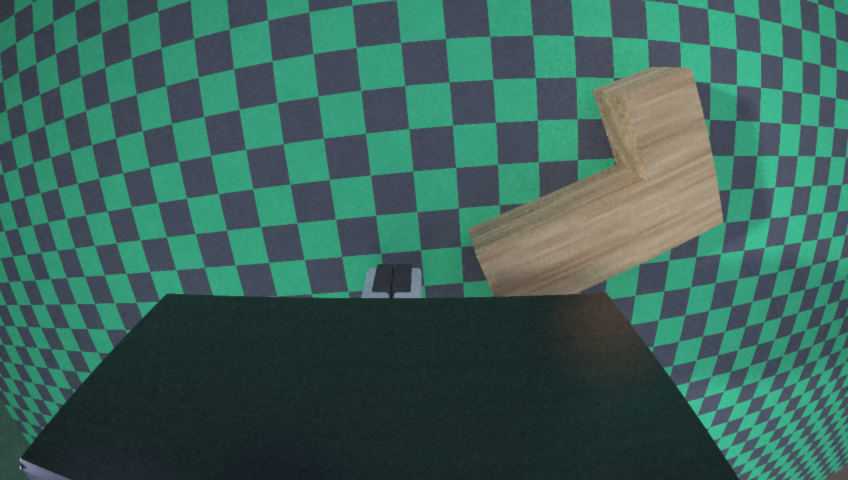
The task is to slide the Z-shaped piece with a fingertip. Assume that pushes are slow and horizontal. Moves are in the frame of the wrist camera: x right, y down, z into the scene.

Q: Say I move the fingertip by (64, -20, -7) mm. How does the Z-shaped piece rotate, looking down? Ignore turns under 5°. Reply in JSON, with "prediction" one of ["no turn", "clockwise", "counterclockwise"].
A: {"prediction": "no turn"}

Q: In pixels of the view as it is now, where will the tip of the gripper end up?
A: (562, 231)

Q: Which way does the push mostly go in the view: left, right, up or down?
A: right

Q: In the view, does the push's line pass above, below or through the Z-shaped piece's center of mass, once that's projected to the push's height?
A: Through it

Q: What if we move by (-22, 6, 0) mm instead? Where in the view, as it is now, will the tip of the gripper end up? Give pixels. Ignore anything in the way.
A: (337, 298)

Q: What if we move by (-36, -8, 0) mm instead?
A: (305, 261)
